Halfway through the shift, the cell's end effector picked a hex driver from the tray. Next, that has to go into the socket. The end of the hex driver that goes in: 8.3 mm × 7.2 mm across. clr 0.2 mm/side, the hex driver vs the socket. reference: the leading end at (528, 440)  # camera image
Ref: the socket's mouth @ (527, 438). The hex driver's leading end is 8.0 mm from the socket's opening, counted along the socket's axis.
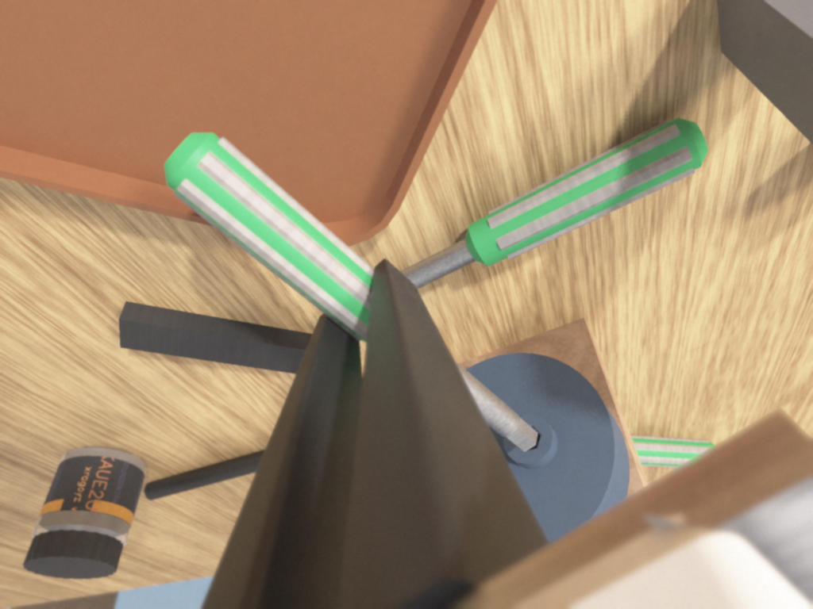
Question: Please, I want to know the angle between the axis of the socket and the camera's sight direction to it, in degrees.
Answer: 29
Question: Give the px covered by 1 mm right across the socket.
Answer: 3.0
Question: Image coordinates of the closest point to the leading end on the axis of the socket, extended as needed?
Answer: (518, 429)
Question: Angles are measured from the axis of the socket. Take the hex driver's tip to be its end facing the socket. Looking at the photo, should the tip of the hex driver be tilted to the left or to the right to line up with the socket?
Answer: To the left.
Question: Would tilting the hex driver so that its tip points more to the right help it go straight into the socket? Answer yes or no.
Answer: no
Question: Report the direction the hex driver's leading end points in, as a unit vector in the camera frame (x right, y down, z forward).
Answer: [0.69, 0.60, 0.41]
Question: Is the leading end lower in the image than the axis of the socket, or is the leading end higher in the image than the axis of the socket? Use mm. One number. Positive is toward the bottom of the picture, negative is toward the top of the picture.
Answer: 4.5
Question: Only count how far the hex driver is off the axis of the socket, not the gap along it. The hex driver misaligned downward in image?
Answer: Yes
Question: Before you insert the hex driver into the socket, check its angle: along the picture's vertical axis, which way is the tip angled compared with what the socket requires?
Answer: Down
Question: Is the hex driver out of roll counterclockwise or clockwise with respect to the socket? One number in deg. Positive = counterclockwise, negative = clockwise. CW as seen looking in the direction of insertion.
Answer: 12
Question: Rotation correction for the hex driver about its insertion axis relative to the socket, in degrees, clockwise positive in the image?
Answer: +12
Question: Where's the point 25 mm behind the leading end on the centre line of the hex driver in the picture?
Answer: (477, 398)
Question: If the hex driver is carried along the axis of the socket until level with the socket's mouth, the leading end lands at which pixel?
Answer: (536, 449)
